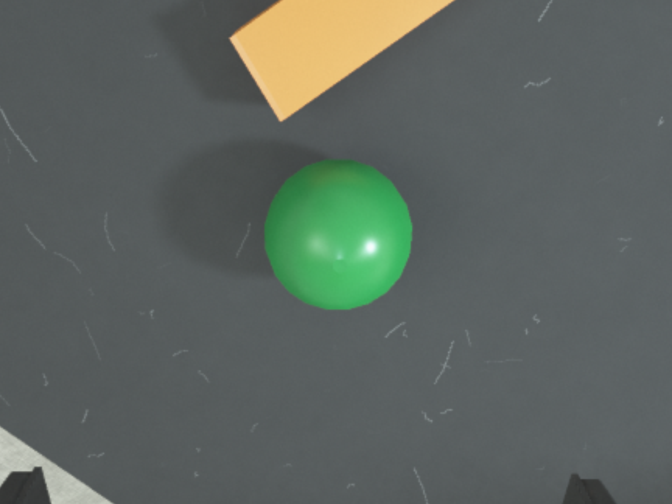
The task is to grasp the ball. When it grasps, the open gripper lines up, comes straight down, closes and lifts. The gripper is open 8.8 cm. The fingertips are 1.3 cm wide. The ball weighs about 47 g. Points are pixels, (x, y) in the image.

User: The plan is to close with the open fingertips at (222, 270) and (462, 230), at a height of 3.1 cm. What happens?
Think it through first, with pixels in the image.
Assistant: Way in: clear.
The fingers overlap it by 2.2 cm from their tips.
Width at the pads: 5.2 cm
Once gripped, the pads press on it about 10° from head-on.
Weight: about 47 g
Center of mass: (337, 236), 0.4 cm horizontally from the middle of where it's gripped
The pads can hold that.
Answer: It's held firmly, and lifts cleanly.
